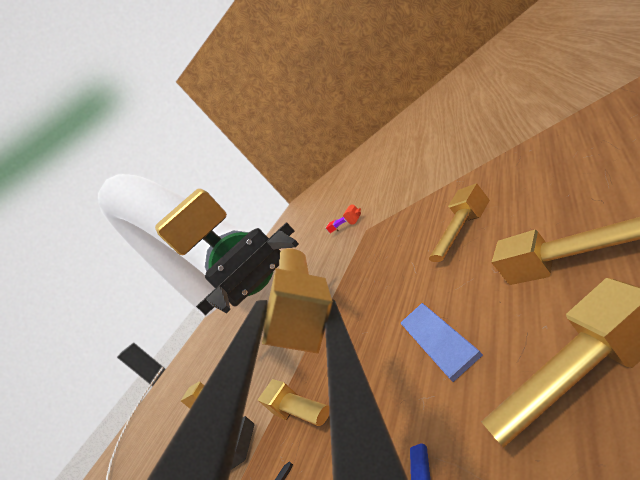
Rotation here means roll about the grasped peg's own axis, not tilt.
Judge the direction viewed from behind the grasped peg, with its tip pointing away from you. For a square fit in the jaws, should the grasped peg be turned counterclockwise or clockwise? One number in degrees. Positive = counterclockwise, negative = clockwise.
14

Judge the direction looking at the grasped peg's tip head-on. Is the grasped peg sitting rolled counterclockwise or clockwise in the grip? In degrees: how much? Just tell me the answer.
14 degrees counterclockwise

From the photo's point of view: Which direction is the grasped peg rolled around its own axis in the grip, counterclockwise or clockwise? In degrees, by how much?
14 degrees clockwise

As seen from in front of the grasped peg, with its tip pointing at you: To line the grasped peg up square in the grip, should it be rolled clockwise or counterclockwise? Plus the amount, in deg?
14 degrees clockwise
